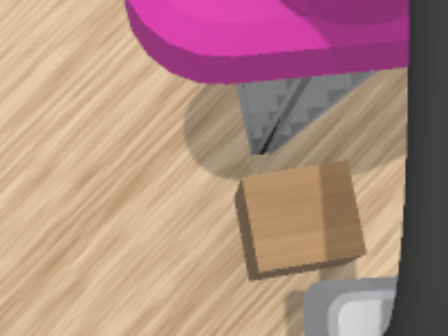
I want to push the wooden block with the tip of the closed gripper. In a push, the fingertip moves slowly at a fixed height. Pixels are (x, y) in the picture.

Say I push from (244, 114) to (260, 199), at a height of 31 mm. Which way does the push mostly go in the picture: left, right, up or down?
down

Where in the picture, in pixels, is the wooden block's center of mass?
(295, 224)

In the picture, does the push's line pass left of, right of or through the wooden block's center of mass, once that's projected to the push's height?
Left of it

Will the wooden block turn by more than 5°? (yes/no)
yes
